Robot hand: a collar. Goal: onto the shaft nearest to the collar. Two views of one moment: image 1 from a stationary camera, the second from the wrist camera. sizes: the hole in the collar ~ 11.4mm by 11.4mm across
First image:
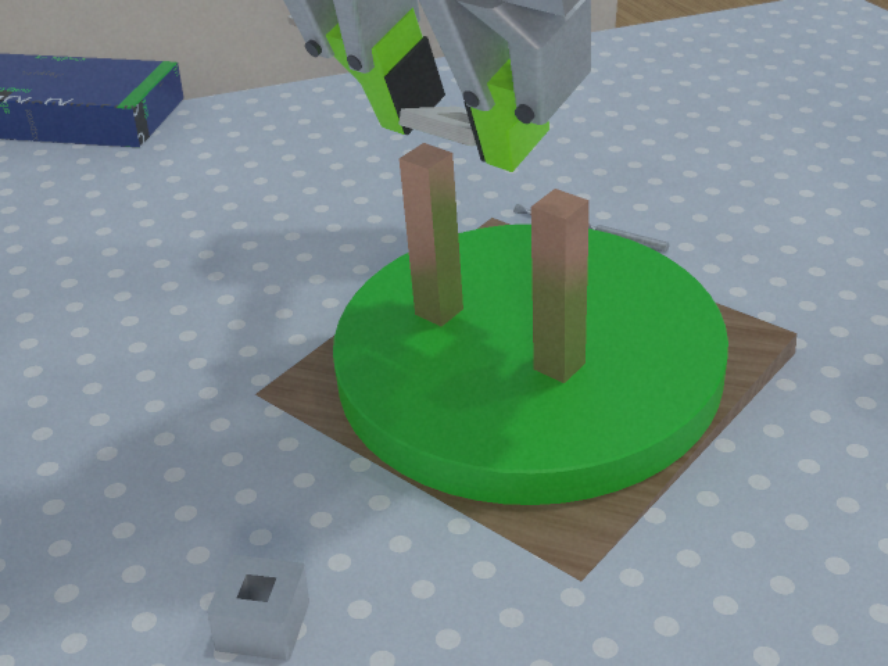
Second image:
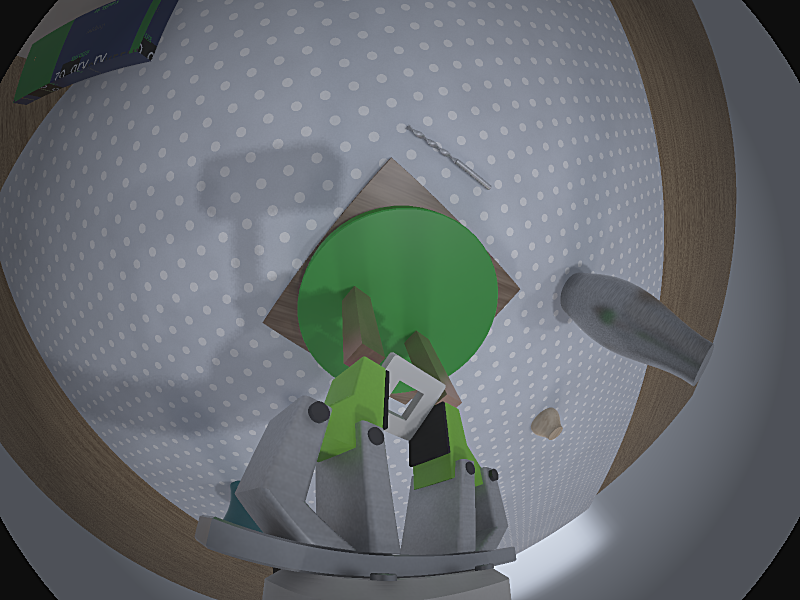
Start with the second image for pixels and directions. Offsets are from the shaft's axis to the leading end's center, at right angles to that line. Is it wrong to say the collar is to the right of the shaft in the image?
No
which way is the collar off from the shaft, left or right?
right
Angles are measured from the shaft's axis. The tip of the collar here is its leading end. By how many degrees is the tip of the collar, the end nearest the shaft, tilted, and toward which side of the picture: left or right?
15° to the left
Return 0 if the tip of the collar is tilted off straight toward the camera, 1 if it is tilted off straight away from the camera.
1
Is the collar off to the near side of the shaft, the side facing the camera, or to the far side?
far
